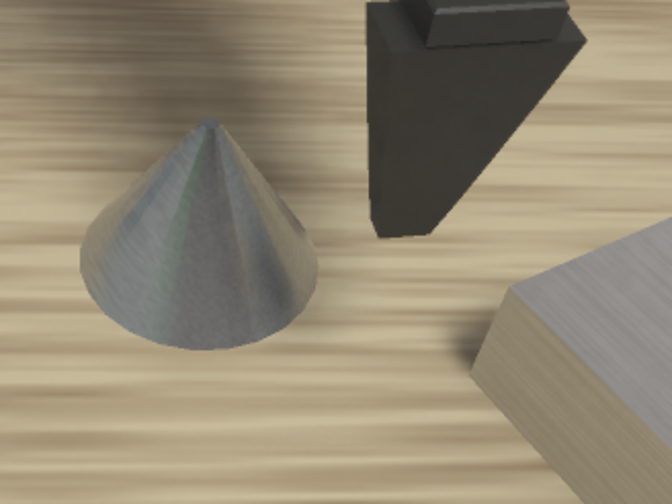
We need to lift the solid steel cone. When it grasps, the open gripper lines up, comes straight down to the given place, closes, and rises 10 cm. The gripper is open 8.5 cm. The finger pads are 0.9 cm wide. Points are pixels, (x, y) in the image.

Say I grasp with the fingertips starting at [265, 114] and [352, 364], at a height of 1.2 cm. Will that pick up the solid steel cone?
No.
